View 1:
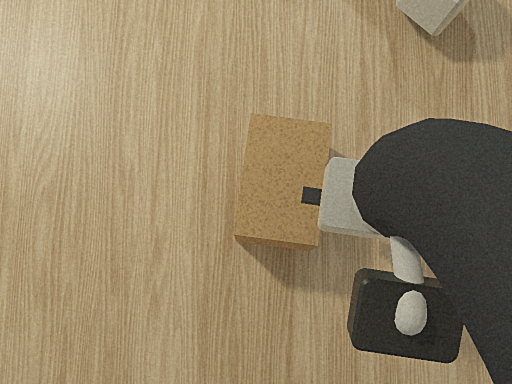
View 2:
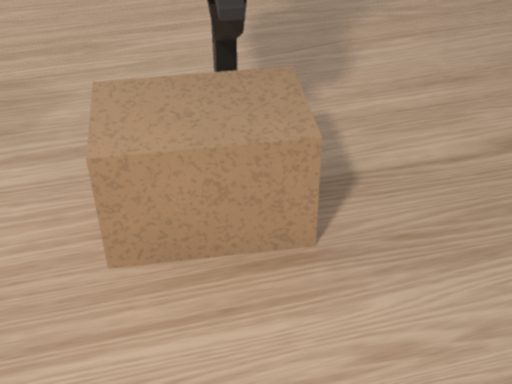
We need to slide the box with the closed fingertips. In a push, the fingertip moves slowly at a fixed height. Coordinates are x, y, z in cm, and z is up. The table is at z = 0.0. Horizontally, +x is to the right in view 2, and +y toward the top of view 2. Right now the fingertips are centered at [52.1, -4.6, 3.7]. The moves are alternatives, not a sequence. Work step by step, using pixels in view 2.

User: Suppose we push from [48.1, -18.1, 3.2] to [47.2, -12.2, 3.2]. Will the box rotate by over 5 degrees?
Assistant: Center of mass: [203, 163]
Path: [101, 267] to [106, 172]
Looking along the push, its line passes 4.2 cm left of the center of mass.
Pushing on the left turns it clockwise.
Answer: Yes.

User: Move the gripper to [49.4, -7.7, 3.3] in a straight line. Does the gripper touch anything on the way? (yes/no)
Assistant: Path of the gripper's tip: [225, 76] to [166, 116]
Height above the table: 3.7 cm to 3.3 cm
After 3.3 cm, a finger hits the box at [186, 74].
Answer: yes
